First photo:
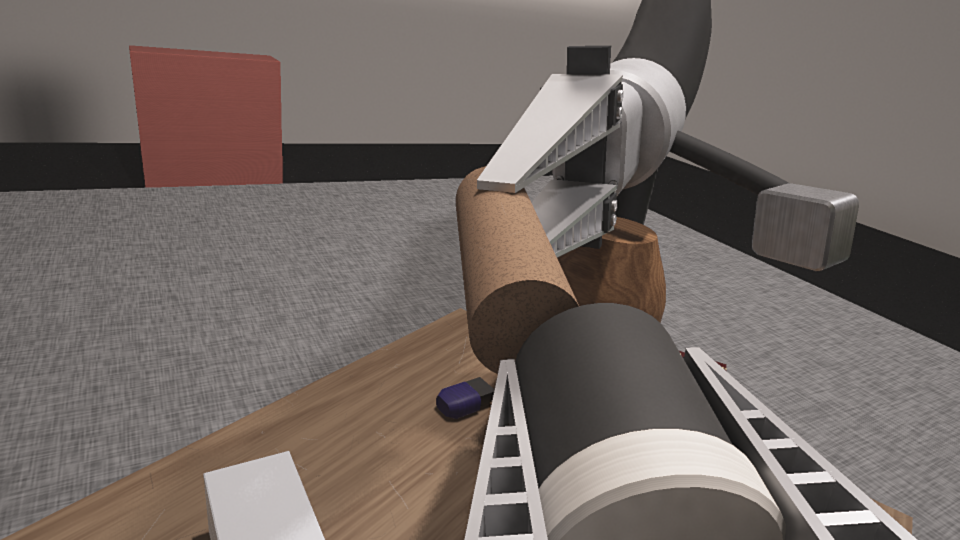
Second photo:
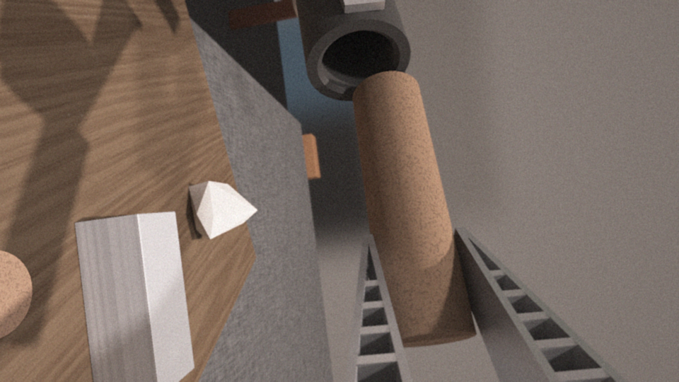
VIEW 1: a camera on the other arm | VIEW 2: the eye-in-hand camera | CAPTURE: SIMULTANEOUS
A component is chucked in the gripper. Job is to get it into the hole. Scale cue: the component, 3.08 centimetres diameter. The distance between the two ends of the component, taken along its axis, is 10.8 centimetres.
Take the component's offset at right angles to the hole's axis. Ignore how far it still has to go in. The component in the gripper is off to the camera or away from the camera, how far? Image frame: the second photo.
Away from the camera, 20.8 mm.
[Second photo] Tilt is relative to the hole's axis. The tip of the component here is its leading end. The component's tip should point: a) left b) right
a
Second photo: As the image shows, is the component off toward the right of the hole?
Yes
